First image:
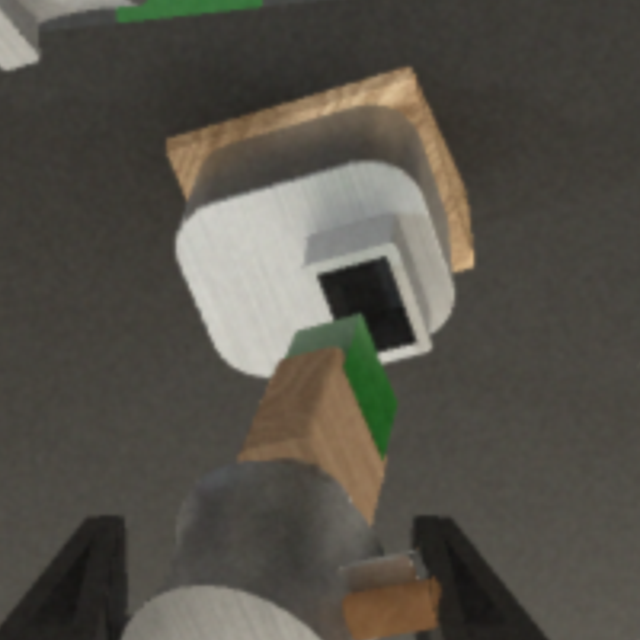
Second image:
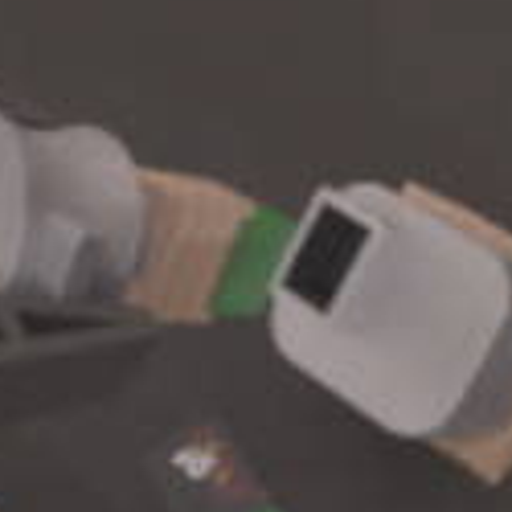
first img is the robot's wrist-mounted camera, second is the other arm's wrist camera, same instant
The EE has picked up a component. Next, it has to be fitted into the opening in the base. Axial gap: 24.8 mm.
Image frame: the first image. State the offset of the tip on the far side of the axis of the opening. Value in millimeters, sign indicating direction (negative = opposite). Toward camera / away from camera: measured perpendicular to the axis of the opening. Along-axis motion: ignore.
-2.8

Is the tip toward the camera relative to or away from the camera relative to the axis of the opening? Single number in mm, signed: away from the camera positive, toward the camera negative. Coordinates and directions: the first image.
-2.8

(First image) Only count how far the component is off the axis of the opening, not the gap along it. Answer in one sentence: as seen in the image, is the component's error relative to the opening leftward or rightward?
Its error is leftward.

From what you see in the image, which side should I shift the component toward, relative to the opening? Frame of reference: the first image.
The right

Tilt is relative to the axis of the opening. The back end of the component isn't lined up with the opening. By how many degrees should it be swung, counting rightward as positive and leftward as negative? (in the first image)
+7°

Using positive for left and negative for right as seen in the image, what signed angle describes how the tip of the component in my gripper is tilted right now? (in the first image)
-7°

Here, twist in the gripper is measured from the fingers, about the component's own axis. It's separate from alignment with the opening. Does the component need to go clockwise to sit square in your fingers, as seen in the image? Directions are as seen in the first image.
Yes

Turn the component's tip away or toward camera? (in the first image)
toward

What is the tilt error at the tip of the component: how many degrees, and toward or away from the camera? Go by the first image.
2° away from the camera
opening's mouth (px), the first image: (367, 309)
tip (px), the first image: (347, 364)
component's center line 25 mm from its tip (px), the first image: (323, 440)
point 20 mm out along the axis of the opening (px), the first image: (364, 364)
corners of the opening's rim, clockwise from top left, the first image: (315, 274), (386, 255), (418, 343), (348, 360)
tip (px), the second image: (255, 256)
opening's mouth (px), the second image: (325, 258)
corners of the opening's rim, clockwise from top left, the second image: (324, 199), (373, 229), (326, 317), (278, 285)
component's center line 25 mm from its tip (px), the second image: (181, 249)
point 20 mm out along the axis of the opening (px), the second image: (271, 240)
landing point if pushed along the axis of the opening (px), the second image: (323, 277)
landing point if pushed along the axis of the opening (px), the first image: (352, 296)

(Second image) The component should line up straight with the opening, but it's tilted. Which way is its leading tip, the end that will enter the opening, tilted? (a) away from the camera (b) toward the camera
a

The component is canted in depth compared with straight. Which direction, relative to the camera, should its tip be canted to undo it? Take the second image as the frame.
Toward the camera
